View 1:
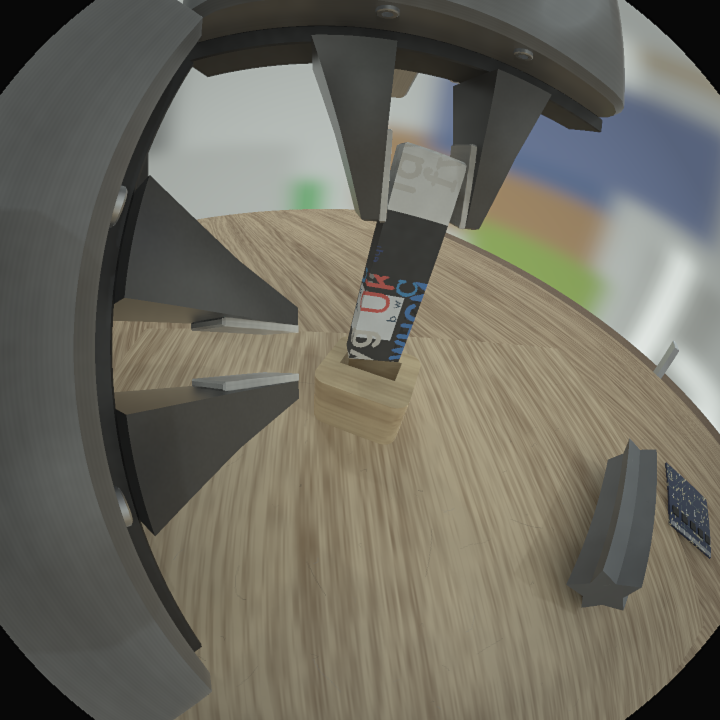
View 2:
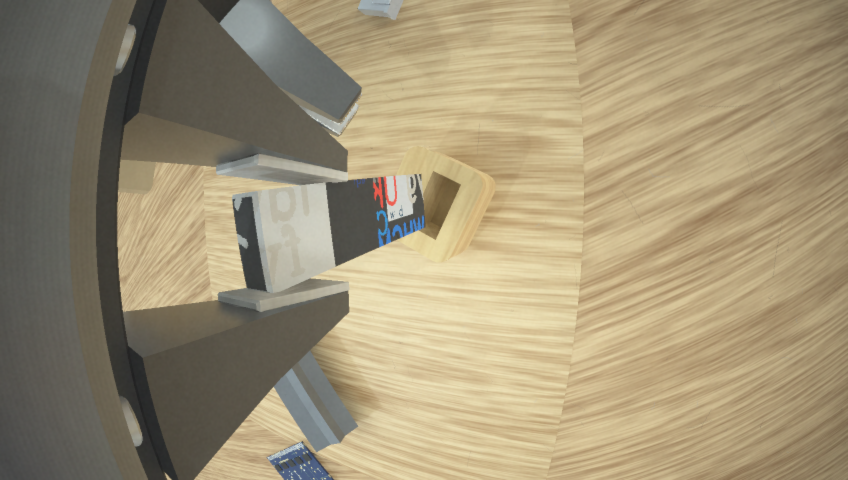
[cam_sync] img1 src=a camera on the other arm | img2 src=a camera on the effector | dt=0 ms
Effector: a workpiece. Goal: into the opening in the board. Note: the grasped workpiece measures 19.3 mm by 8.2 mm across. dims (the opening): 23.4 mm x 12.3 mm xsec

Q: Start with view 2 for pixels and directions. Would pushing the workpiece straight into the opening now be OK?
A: Not yet. Swing the workpiece's rear end 5 degrees toward the top of the picture, pivoting on its tip. Twist it 28 degrees clockwise, as seen from its rear end. Shift the workpiece 2.1 mm toward the bottom of the picture and 4.7 mm to the near side. Then guide it straight in.
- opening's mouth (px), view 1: [371, 363]
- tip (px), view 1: [371, 354]
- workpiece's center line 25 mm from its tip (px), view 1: [389, 296]
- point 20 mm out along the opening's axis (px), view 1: [380, 321]
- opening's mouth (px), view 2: [434, 205]
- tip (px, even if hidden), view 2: [414, 200]
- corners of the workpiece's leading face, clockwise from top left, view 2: [404, 177], [420, 176], [424, 224], [408, 224]
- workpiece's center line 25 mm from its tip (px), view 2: [379, 209]
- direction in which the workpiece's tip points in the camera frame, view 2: [0.40, -0.20, 0.90]
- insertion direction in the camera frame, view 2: [0.40, -0.12, 0.91]
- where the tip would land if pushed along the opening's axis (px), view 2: [422, 200]
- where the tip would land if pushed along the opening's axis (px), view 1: [368, 370]

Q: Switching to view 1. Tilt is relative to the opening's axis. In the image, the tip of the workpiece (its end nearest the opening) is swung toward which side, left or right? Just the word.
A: left

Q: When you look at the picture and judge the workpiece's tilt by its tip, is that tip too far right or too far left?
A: The tip is too far left.
